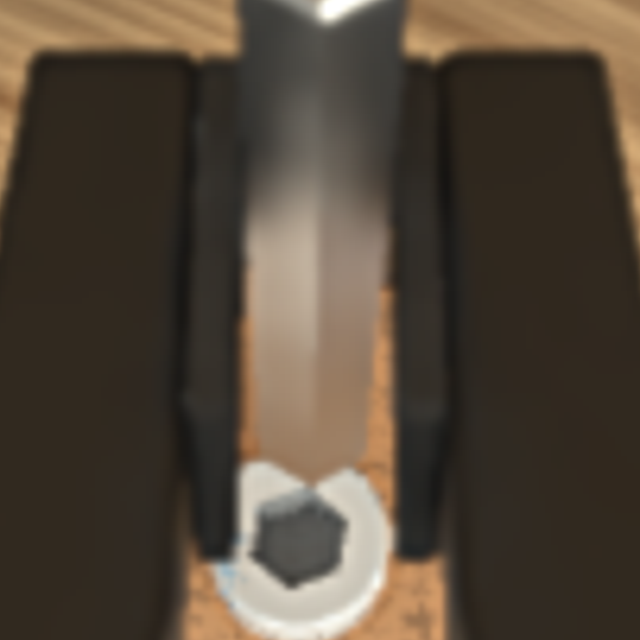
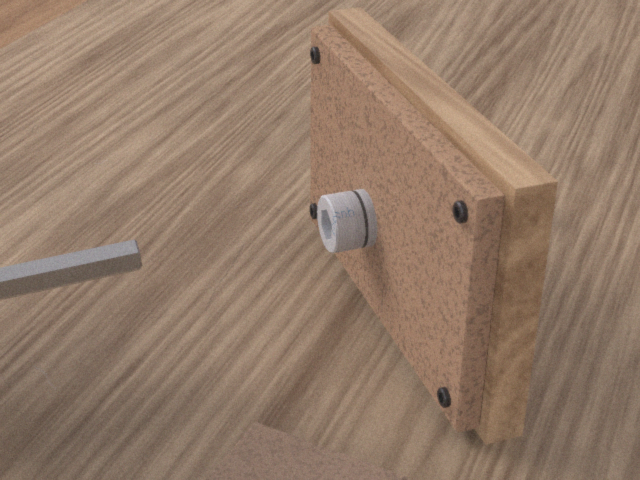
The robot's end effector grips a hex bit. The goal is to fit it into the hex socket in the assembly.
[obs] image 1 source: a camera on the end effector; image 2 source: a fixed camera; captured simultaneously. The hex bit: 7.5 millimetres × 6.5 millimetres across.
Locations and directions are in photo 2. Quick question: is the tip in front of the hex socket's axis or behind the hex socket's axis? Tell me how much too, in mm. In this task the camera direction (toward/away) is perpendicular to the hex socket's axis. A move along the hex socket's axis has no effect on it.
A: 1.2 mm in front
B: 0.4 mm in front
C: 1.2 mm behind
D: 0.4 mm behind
C
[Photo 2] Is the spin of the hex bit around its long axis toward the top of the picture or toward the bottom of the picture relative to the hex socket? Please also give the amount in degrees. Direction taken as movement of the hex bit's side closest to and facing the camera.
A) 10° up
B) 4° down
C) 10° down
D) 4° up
A
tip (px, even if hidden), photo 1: (312, 430)
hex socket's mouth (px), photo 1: (298, 537)
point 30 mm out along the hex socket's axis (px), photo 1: (293, 467)
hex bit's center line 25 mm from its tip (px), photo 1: (314, 322)
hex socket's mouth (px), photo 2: (326, 224)
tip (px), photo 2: (139, 254)
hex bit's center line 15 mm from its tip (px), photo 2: (72, 268)
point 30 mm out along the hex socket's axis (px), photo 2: (202, 246)
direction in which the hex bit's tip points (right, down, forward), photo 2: [0.94, -0.21, 0.27]
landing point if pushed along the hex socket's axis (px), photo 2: (324, 222)
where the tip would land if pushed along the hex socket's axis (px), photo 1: (315, 540)
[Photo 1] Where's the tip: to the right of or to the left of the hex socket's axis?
right
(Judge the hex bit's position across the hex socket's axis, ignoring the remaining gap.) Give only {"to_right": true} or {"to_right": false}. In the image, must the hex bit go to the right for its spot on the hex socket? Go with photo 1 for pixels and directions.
{"to_right": false}
